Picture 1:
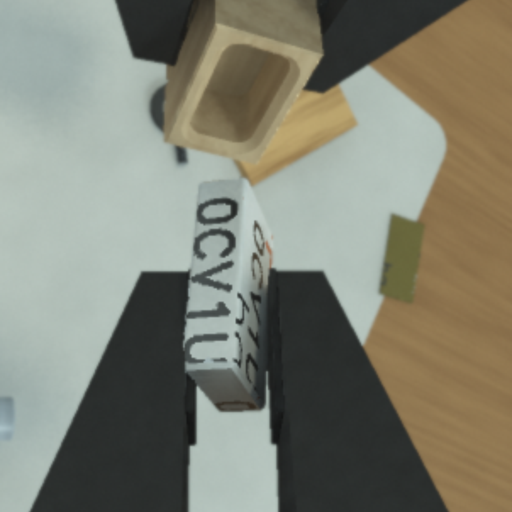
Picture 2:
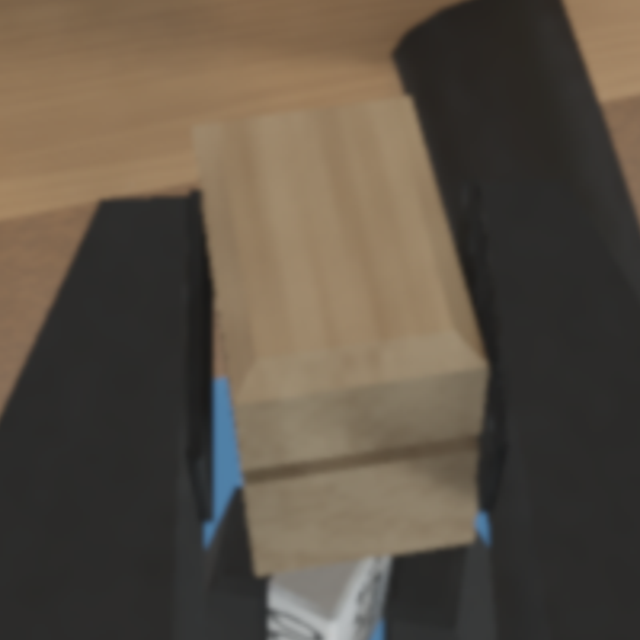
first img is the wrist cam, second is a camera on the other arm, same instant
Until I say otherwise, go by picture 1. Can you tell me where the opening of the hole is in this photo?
(238, 102)
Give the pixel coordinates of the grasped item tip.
(237, 209)
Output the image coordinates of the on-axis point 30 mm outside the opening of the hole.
(243, 268)
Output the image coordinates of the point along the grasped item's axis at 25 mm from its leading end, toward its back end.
(226, 376)
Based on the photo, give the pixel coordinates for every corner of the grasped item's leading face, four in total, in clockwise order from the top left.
(203, 182), (243, 177), (269, 234), (232, 238)
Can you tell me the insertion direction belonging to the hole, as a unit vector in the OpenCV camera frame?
[-0.01, -0.85, 0.52]
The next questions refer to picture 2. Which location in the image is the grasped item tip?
(340, 531)
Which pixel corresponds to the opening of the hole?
(337, 421)
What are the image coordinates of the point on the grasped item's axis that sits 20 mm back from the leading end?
(333, 618)
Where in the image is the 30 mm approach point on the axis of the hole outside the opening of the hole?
(346, 602)
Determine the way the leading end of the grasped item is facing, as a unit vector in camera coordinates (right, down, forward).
[0.02, -0.60, -0.80]
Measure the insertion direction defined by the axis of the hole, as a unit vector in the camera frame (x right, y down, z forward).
[-0.04, -0.66, -0.75]
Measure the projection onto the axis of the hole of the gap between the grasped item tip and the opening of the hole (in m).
0.0192 m
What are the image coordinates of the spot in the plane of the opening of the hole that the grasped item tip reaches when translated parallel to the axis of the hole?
(334, 407)
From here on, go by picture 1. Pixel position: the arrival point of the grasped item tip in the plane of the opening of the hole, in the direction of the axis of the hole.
(235, 109)
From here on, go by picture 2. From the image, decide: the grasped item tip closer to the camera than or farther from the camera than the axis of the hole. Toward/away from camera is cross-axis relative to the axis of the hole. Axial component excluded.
farther
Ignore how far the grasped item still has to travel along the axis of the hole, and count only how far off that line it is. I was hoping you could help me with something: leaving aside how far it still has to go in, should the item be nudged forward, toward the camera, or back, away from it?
forward
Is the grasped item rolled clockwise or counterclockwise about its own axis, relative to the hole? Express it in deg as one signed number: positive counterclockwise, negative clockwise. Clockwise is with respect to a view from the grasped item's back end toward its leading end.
36
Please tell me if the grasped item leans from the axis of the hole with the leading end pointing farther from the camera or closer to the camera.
closer
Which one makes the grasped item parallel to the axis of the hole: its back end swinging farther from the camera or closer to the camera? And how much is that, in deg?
closer, 5°
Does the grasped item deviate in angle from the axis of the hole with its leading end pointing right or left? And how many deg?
right, 3°
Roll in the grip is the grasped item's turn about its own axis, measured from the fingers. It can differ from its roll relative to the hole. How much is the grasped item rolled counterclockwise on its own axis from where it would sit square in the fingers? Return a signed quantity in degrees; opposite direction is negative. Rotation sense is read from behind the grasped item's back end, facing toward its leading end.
17
